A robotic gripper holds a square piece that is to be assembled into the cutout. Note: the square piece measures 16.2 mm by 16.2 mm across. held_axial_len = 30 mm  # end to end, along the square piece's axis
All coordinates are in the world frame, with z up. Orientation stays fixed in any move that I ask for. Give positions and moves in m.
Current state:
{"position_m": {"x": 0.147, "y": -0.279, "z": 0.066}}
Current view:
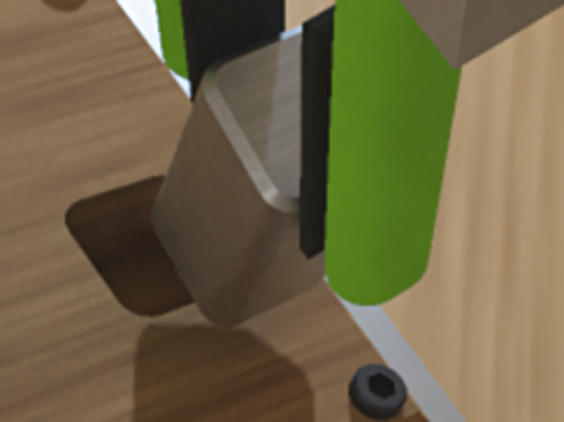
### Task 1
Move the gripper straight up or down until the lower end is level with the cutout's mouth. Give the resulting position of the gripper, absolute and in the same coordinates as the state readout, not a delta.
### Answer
{"x": 0.147, "y": -0.279, "z": 0.061}
